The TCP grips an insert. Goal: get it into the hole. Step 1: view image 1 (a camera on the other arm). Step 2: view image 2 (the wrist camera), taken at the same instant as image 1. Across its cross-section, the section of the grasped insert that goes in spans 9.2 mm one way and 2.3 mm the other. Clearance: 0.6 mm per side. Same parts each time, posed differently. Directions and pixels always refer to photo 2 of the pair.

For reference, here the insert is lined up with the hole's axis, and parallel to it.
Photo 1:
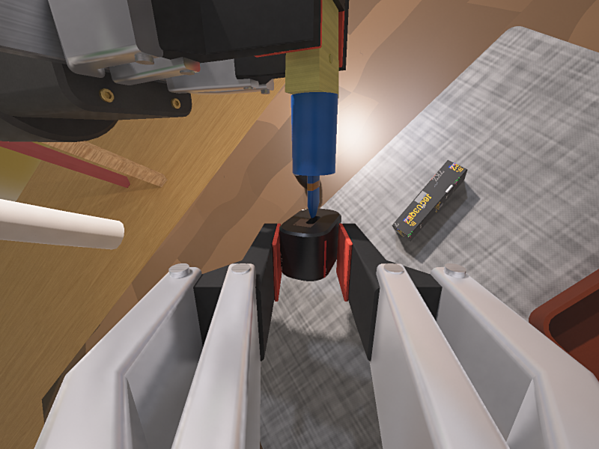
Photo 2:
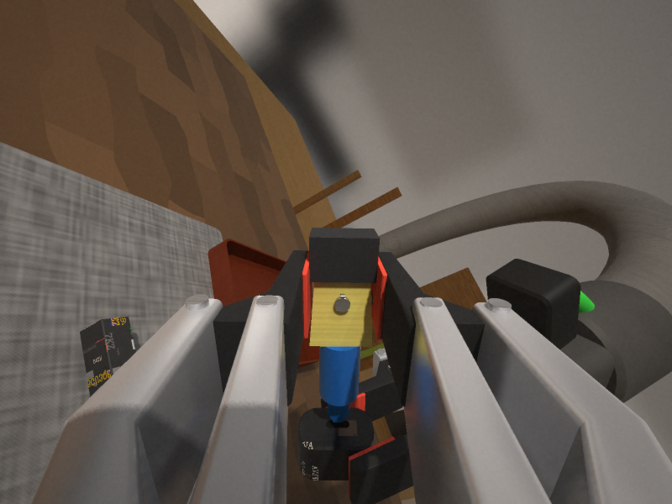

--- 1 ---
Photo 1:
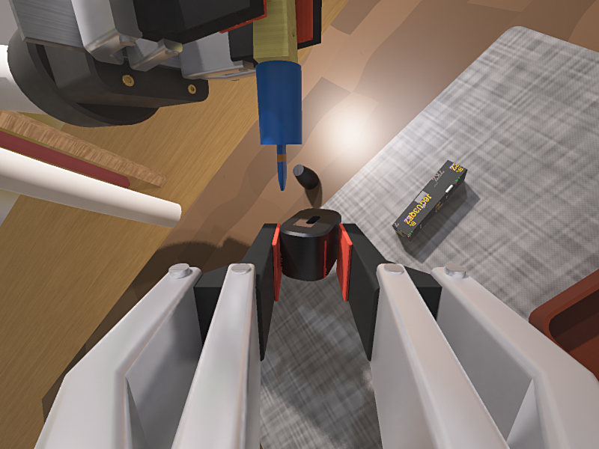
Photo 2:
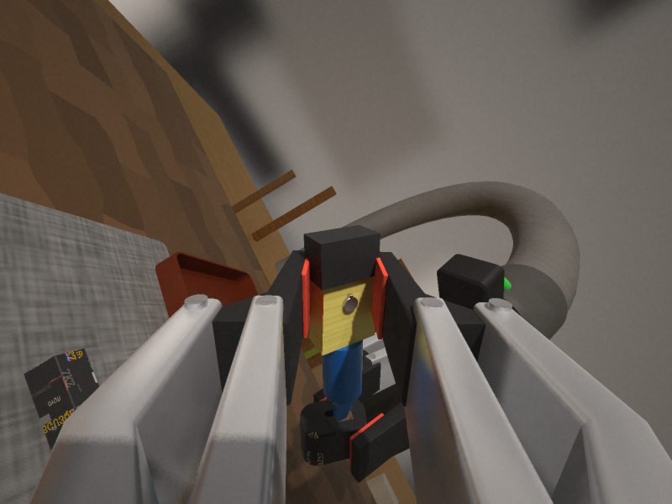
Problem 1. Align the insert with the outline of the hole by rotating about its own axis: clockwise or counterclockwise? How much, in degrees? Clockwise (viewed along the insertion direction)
Clockwise, 15°
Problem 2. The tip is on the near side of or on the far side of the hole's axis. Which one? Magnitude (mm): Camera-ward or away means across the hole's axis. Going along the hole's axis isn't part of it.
Near side, 12.9 mm
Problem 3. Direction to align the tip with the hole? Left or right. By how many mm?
Left, 3.8 mm
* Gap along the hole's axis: 11.5 mm

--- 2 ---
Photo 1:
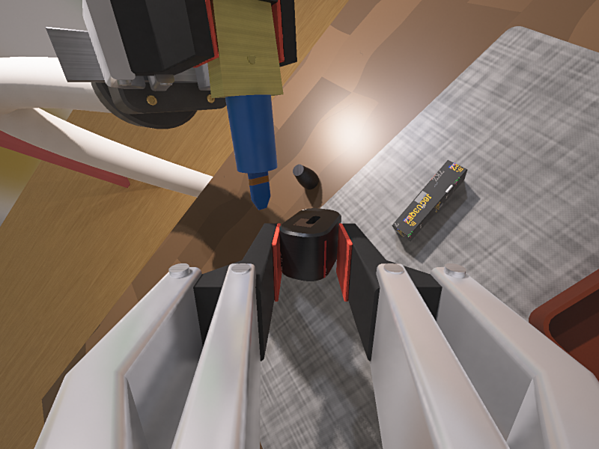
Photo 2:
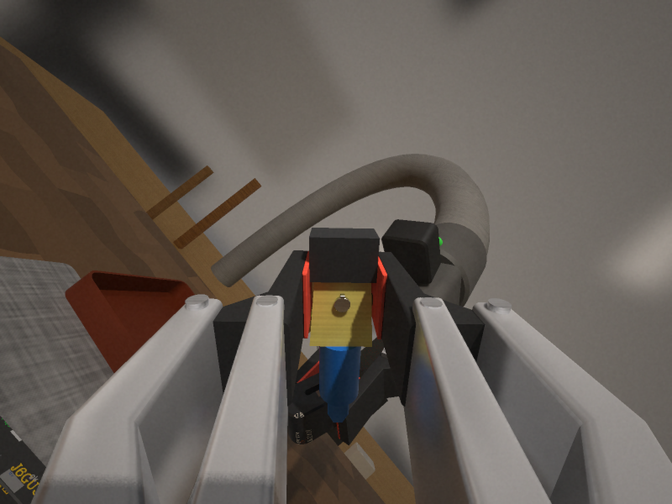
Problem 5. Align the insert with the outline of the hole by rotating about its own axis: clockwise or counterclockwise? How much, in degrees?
Counterclockwise, 29°
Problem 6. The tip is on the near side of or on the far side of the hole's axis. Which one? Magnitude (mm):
Near side, 21.7 mm
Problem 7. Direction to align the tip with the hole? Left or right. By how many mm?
Left, 9.4 mm
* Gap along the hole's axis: 2.5 mm
